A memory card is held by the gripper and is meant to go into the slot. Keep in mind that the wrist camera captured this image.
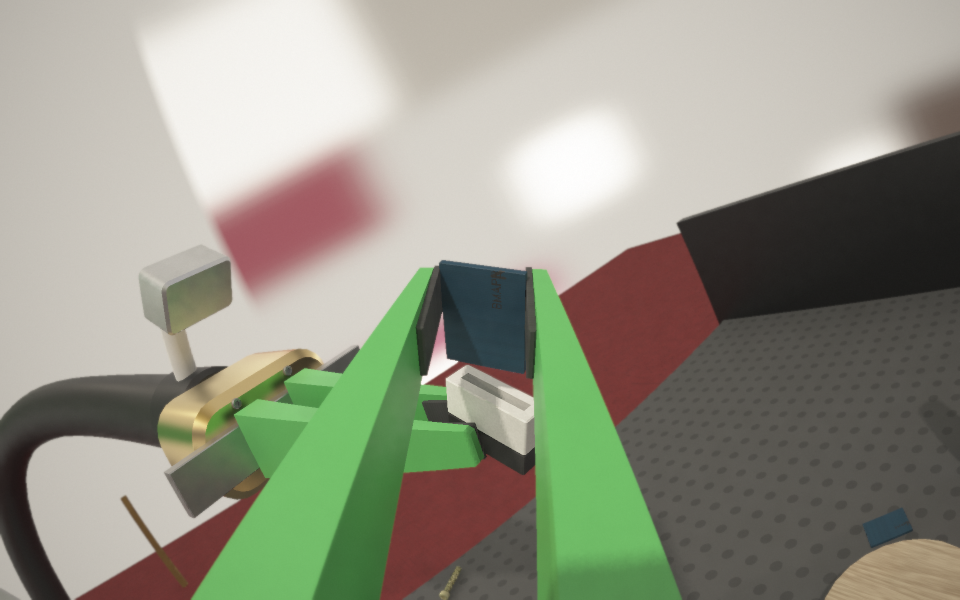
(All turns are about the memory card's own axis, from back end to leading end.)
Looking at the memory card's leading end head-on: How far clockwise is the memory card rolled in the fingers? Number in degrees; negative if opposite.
-17.3
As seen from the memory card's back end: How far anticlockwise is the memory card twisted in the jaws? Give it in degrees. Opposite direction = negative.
-17.3
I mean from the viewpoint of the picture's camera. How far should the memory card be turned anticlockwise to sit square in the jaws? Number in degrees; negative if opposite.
17.3
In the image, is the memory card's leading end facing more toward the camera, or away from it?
away
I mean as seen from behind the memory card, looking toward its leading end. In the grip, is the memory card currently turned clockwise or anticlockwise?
clockwise
